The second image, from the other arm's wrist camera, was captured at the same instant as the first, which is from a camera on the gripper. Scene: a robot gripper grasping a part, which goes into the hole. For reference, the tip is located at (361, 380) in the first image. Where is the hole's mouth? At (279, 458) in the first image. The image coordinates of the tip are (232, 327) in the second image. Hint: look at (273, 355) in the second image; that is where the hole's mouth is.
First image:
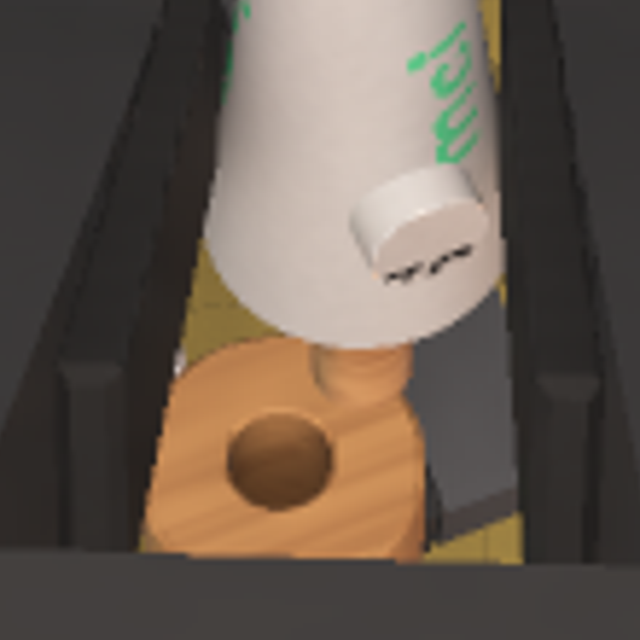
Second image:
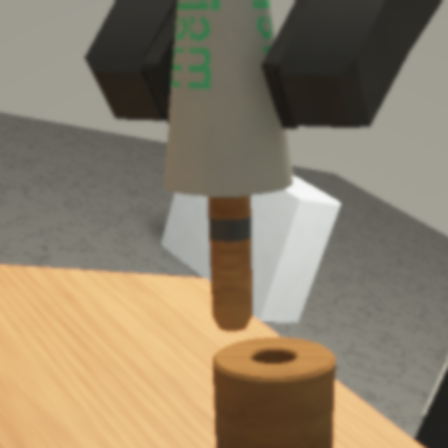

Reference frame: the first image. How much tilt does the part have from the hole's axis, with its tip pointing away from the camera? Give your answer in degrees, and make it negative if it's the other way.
0

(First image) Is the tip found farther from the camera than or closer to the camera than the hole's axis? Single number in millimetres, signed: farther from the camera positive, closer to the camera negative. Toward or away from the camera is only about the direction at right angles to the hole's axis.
2.0

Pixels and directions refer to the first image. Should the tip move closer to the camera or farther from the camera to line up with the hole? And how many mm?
closer, 2.0 mm
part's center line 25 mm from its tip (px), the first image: (358, 48)
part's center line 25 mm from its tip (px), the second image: (225, 57)
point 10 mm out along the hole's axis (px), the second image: (273, 259)
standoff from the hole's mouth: 3.2 mm
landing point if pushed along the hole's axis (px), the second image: (233, 357)
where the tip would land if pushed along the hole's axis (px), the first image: (361, 415)

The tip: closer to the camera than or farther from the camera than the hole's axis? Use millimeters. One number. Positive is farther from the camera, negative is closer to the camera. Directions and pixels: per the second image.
-0.3

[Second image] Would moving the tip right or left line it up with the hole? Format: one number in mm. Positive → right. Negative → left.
4.2

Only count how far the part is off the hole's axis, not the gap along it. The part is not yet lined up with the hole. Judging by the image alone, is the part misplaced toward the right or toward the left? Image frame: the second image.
Toward the left
